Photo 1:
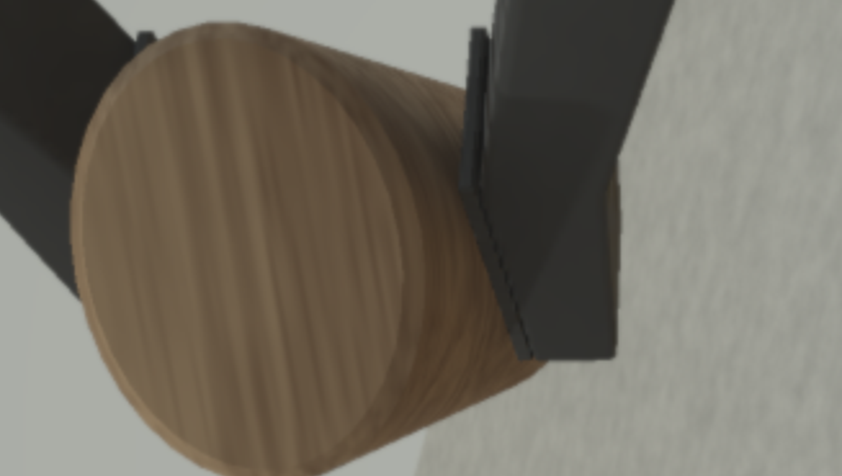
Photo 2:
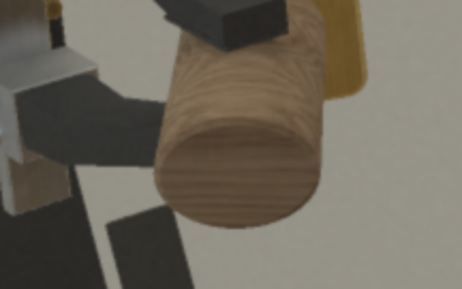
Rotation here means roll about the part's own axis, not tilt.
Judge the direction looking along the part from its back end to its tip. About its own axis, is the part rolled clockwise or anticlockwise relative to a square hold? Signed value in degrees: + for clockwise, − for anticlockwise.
-7
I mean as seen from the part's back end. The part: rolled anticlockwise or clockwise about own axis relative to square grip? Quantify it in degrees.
7 degrees anticlockwise
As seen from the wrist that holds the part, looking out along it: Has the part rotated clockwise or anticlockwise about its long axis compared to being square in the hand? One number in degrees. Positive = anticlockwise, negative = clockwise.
7
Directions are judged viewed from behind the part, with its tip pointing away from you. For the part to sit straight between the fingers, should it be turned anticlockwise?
no
